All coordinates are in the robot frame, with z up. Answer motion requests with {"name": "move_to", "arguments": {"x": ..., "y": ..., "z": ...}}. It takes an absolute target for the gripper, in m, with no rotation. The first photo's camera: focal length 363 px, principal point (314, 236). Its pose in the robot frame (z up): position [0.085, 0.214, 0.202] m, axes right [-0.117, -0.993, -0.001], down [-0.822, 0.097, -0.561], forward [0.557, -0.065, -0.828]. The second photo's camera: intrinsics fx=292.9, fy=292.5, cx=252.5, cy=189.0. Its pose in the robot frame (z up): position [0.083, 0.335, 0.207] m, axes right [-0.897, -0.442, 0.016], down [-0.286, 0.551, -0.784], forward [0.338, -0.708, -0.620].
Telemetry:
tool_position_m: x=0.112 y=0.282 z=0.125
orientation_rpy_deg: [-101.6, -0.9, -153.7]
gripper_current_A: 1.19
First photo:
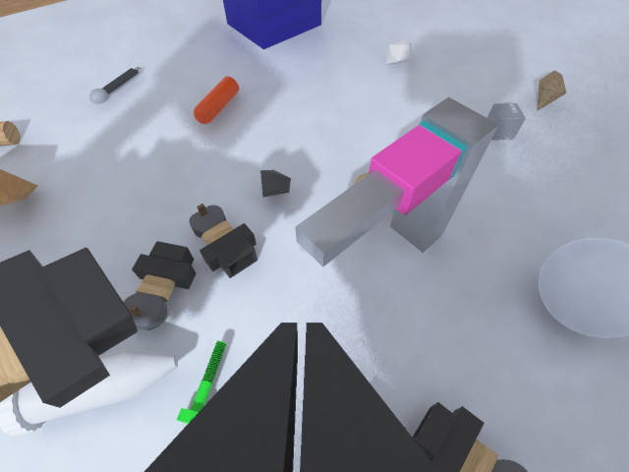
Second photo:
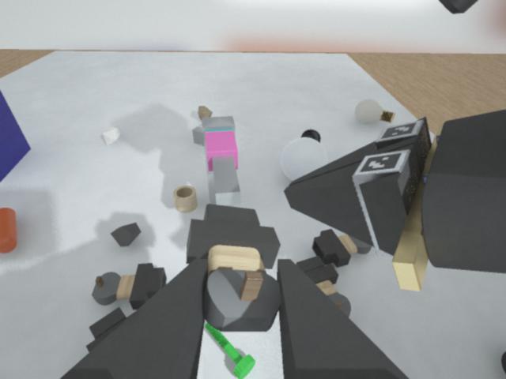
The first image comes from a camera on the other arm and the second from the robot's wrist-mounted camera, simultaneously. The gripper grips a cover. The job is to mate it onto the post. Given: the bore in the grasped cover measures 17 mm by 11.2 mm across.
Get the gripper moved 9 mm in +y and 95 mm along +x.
{"name": "move_to", "arguments": {"x": 0.207, "y": 0.291, "z": 0.125}}
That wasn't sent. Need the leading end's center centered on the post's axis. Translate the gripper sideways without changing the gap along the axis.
{"name": "move_to", "arguments": {"x": 0.109, "y": 0.280, "z": 0.086}}
